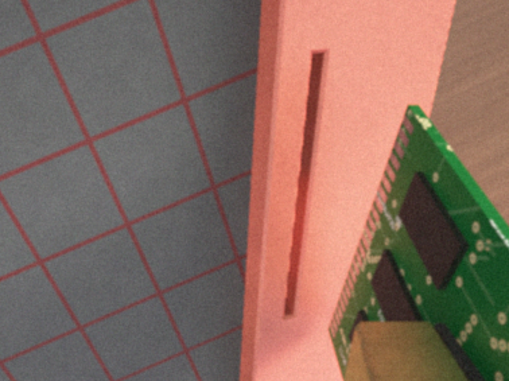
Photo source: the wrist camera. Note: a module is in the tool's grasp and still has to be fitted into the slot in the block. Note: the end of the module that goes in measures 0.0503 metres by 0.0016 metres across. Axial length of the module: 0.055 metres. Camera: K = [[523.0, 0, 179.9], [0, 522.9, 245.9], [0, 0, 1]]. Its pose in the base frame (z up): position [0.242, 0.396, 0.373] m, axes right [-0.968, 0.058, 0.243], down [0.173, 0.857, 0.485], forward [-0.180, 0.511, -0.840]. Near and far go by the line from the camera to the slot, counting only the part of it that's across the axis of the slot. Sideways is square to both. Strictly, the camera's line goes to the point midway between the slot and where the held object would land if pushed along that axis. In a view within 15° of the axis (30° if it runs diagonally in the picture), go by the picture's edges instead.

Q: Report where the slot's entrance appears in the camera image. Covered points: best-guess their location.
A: [302, 203]
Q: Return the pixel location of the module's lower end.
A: [364, 237]
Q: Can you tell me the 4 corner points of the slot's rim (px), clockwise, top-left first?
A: [313, 54], [326, 53], [294, 315], [285, 317]
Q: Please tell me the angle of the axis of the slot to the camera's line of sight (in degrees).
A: 37°
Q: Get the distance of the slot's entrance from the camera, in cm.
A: 9.6 cm
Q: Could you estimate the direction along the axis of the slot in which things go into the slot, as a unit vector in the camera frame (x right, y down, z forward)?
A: [-0.24, -0.48, 0.84]
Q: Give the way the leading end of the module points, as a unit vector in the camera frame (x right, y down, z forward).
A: [-0.03, -0.69, 0.73]
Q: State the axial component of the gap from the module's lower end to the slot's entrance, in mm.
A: 8 mm
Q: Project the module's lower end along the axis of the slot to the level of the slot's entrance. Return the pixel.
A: [340, 216]
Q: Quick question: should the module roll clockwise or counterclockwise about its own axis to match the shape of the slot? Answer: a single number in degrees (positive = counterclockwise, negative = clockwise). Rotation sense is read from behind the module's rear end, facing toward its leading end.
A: +1
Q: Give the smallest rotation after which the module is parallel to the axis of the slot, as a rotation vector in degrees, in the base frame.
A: [13, -13, 0]
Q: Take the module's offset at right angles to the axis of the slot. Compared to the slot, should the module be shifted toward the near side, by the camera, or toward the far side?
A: Toward the near side, 8 mm.
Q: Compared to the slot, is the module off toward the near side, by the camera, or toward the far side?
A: Toward the far side, 8 mm.
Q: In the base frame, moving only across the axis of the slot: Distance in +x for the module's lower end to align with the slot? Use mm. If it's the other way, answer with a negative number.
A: +8
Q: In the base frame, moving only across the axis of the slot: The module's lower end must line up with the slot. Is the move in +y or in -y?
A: -y
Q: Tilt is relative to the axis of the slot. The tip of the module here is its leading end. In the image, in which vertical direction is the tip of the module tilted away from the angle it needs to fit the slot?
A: Up
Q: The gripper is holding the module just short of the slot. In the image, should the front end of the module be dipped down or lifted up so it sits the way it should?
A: down
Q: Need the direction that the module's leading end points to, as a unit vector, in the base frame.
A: [-0.22, -0.22, -0.95]
